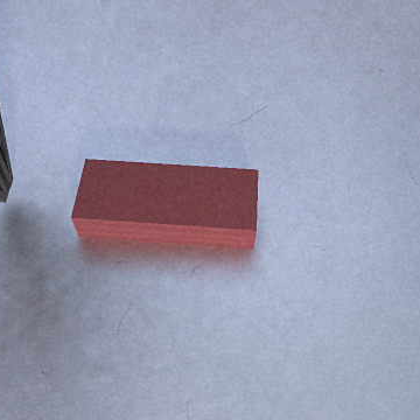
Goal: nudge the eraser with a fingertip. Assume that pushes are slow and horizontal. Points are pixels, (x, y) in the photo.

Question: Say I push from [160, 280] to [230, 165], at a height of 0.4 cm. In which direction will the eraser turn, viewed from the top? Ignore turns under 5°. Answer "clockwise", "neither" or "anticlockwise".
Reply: anticlockwise
